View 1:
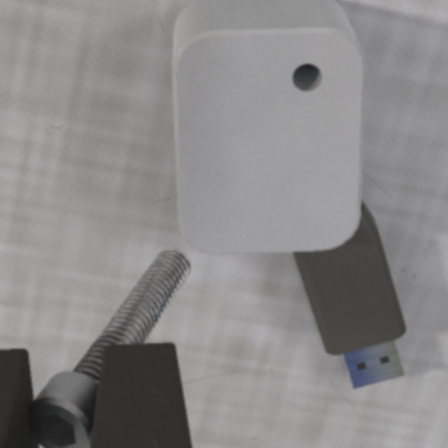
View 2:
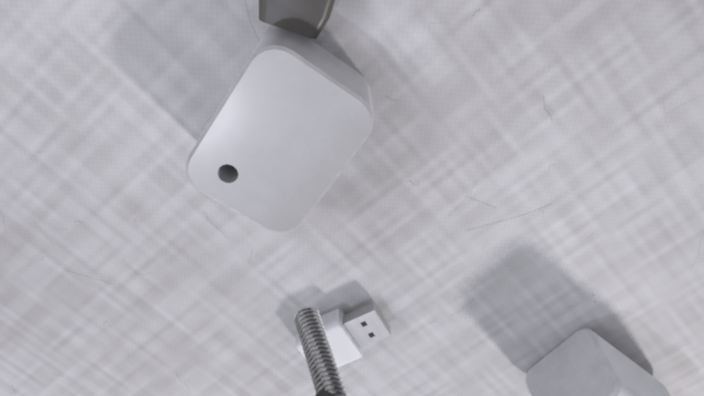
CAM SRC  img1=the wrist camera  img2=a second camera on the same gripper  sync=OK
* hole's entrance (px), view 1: (307, 77)
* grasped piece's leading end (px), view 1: (174, 262)
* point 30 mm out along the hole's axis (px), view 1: (329, 150)
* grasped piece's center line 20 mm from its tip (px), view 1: (111, 354)
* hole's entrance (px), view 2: (227, 173)
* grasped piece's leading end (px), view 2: (306, 314)
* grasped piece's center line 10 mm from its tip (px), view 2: (319, 356)
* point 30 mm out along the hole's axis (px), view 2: (202, 233)
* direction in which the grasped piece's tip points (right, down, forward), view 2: [-0.30, -0.60, 0.74]
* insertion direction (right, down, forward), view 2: [-0.01, -0.46, 0.89]
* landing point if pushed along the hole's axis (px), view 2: (317, 198)
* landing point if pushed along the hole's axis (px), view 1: (179, 118)

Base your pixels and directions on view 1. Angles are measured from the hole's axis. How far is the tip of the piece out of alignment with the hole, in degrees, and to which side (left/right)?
20 degrees, right

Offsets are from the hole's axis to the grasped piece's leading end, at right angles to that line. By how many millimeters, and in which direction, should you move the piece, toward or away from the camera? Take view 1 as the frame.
4.7 mm toward the camera

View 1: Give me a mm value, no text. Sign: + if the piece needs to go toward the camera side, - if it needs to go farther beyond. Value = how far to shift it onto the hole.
4.7

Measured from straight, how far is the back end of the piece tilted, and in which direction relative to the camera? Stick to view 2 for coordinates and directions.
6°, away from the camera
